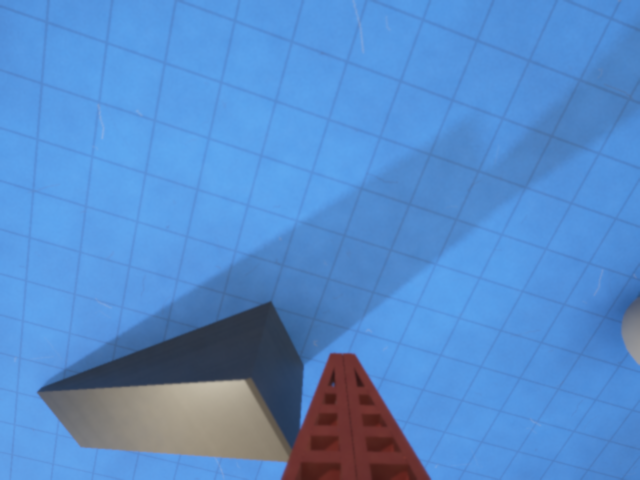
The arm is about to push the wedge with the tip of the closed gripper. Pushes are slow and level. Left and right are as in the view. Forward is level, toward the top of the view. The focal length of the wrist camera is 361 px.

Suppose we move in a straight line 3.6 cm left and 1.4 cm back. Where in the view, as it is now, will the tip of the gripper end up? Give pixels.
(238, 392)

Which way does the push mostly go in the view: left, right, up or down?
left

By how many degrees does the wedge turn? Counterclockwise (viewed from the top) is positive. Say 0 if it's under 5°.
0
